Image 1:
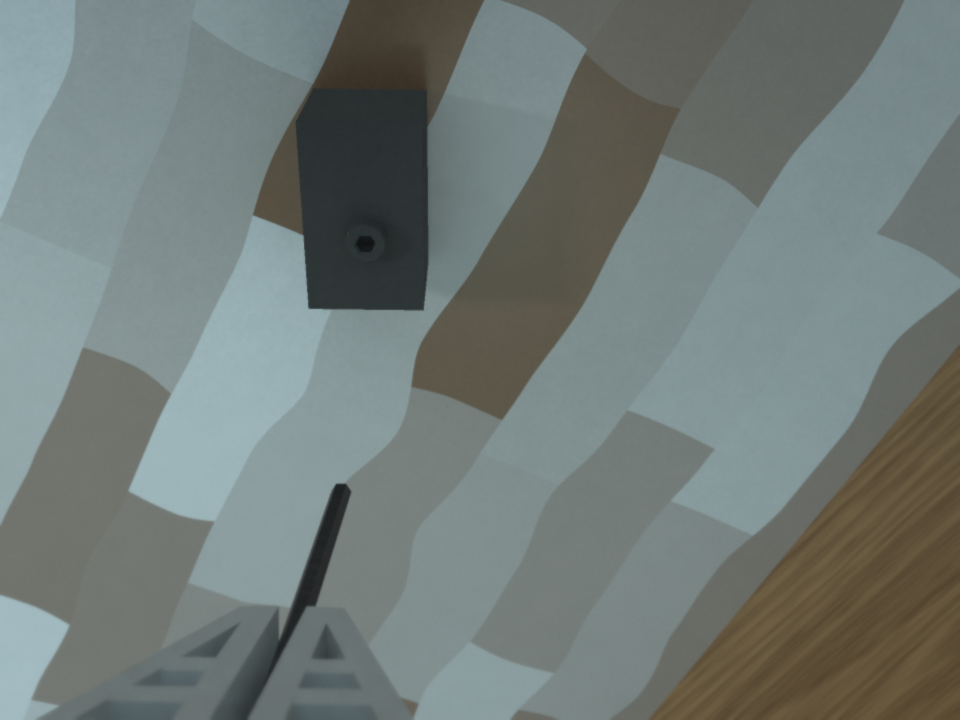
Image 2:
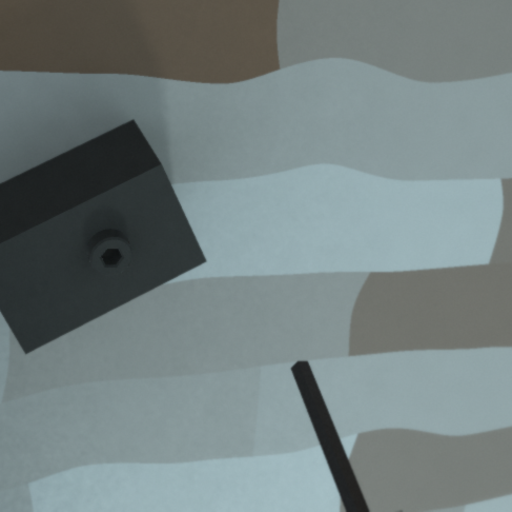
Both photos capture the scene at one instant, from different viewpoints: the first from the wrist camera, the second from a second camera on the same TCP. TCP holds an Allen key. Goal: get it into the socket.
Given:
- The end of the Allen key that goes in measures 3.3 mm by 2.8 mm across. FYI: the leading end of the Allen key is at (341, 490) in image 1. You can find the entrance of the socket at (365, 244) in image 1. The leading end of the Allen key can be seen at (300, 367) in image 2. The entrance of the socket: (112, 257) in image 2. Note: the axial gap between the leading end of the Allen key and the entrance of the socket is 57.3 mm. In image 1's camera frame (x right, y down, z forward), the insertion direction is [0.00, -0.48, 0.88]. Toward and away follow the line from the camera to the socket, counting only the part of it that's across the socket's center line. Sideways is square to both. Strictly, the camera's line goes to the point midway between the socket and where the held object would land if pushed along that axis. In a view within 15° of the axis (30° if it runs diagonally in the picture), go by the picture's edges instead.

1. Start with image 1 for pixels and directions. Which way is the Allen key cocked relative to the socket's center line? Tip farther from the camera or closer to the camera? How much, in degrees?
6° farther
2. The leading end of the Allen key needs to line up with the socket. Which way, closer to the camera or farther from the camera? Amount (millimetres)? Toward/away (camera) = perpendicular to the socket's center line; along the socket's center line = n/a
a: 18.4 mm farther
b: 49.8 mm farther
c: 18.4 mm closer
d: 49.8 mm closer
c
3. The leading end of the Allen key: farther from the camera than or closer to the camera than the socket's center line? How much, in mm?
18.4 mm farther
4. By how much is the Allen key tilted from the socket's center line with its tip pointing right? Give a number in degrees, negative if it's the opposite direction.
+4
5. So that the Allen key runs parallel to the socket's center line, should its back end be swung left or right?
right
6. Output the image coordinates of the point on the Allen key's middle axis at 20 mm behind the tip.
(319, 557)
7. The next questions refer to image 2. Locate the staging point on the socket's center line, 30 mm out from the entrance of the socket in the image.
(146, 337)
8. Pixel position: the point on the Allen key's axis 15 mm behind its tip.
(327, 435)
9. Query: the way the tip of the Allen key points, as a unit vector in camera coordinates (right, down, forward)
[-0.24, -0.44, 0.87]
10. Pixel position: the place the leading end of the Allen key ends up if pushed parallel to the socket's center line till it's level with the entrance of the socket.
(199, 210)
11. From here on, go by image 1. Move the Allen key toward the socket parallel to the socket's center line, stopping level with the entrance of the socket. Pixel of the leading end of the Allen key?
(372, 329)
